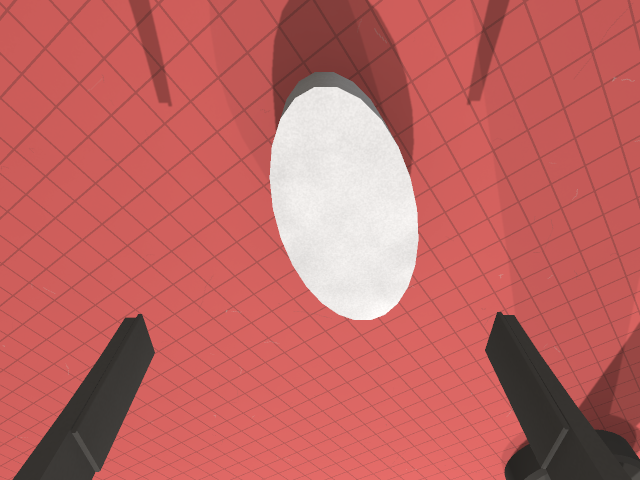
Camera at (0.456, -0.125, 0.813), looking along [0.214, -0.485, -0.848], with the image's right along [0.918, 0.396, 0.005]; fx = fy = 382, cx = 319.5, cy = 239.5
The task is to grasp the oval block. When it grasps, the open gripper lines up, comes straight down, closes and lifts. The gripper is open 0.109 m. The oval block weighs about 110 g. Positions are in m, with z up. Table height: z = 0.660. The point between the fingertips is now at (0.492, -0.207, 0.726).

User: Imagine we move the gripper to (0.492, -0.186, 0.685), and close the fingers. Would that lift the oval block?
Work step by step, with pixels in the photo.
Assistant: Open fingertips: (198, 219) and (484, 217)
Their height above the table: 0.025 m
Way in: clear.
The fingers overlap it by 0.004 m from their tips.
Width at the pads: 0.054 m
Once gripped, the pads press on it head-on.
Weight: about 110 g
Center of mass: (345, 206), 0.000 m horizontally from the middle of where it's gripped
The pads can hold that.
Answer: Yes
